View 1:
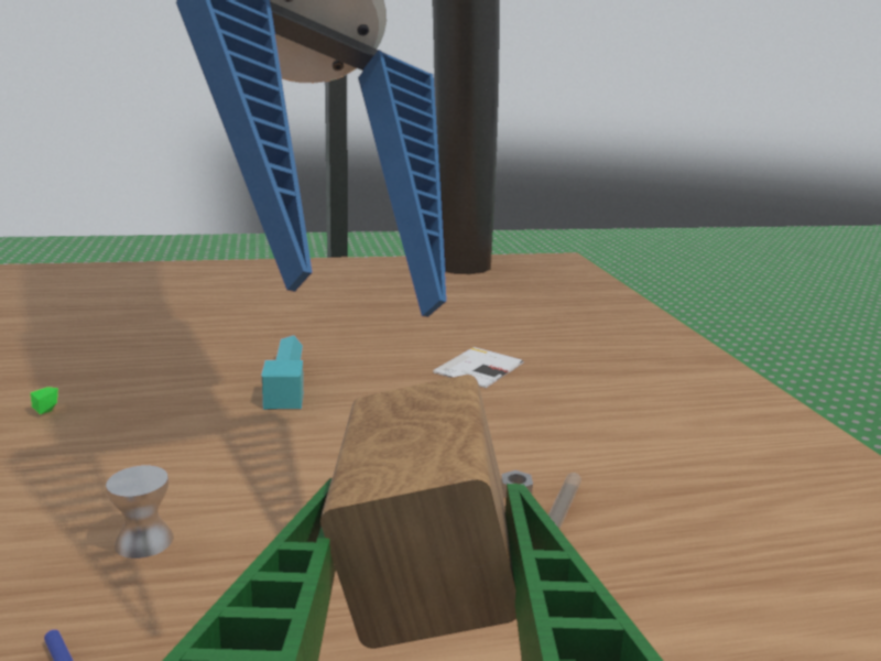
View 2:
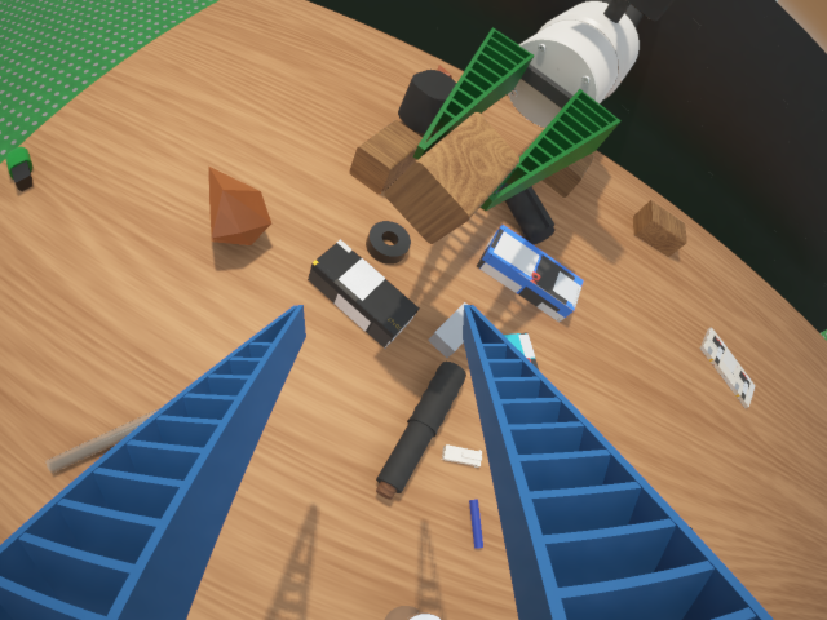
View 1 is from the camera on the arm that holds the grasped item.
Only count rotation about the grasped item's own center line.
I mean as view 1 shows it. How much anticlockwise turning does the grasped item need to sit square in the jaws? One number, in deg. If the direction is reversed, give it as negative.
-15.4
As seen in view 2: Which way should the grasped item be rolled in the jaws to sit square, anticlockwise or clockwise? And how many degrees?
15.4° anticlockwise
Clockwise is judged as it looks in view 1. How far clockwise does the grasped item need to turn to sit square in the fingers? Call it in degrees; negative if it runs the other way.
15.4
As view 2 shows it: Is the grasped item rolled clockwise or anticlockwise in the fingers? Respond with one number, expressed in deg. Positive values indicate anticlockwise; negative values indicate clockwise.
-15.4
